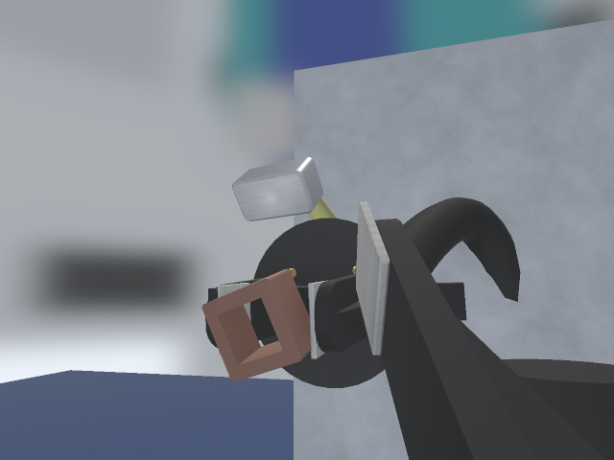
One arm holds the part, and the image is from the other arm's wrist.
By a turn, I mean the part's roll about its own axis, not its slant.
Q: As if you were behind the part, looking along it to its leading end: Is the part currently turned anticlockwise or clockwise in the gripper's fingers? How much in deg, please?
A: 19 deg clockwise
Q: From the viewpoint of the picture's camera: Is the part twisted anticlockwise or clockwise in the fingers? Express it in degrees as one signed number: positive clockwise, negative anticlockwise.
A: -19
